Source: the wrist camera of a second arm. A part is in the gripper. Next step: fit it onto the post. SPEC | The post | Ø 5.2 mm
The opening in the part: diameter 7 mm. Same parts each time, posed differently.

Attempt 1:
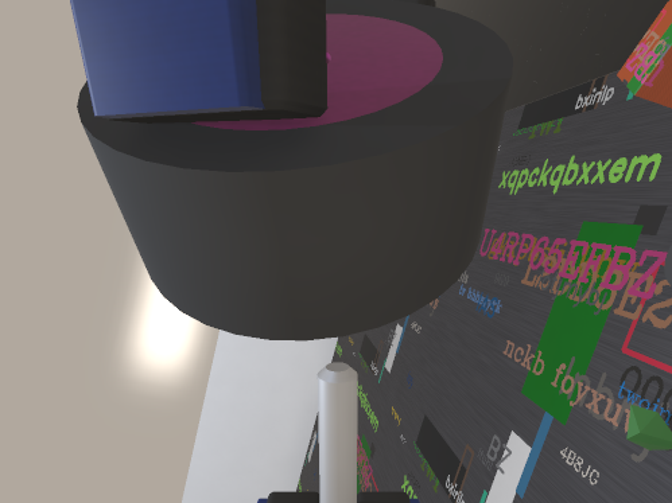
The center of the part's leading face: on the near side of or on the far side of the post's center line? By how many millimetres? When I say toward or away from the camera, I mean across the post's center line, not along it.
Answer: 1.2 mm to the far side

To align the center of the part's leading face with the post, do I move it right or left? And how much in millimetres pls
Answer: 3.0 mm right

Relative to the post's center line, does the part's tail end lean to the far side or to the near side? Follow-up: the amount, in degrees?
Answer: 28.7 degrees to the near side
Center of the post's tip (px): [337, 366]

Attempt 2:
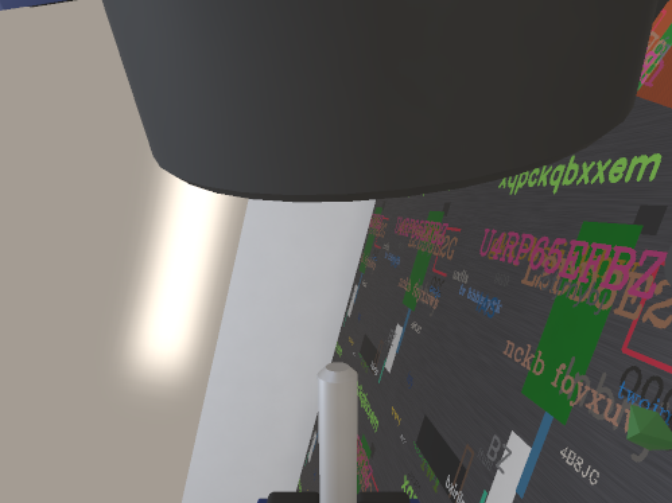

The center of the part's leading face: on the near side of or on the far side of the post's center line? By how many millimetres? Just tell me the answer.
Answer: 11.1 mm to the near side

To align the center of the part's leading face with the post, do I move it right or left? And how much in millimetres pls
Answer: 4.1 mm left

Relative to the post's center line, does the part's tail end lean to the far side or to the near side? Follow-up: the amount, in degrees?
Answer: 18.1 degrees to the near side
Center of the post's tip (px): [337, 366]

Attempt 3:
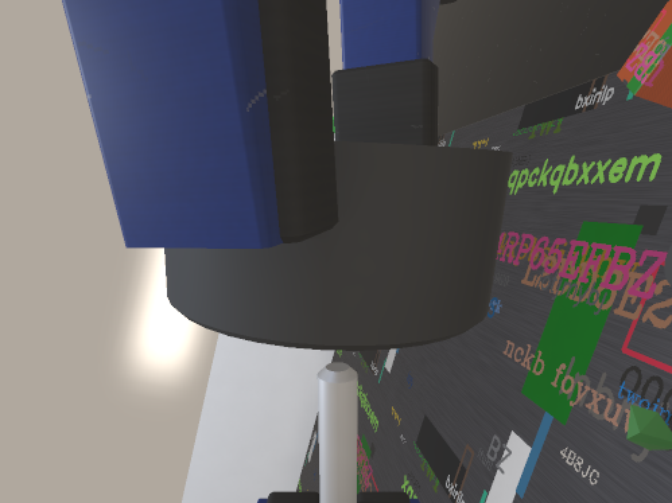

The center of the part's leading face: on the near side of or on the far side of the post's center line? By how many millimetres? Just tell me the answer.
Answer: 2.1 mm to the far side

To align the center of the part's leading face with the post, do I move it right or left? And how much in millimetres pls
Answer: 1.1 mm right

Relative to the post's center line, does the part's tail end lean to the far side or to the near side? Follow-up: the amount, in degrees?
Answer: 0.1 degrees to the near side
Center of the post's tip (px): [337, 366]

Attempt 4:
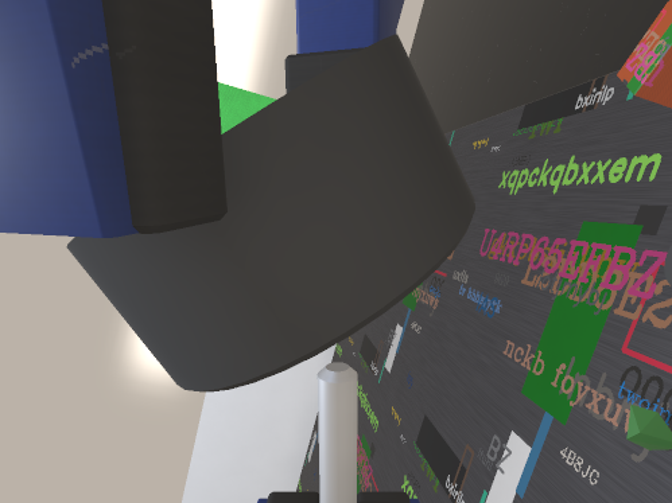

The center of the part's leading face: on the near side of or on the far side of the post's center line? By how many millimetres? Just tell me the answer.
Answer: 2.0 mm to the near side

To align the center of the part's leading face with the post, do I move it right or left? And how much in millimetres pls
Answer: 2.1 mm right

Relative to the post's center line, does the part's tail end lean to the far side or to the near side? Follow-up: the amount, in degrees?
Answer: 4.1 degrees to the near side
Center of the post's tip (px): [337, 366]
